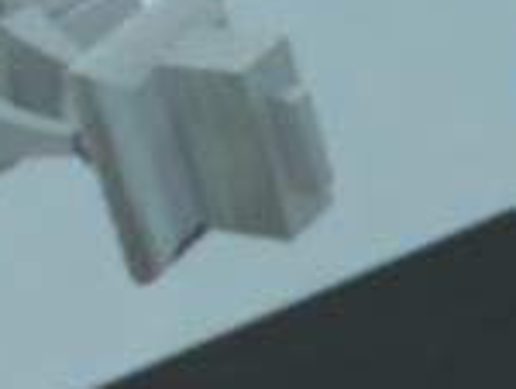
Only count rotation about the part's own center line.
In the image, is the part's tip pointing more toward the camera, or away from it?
Toward
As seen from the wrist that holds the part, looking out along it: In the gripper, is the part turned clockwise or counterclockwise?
Clockwise
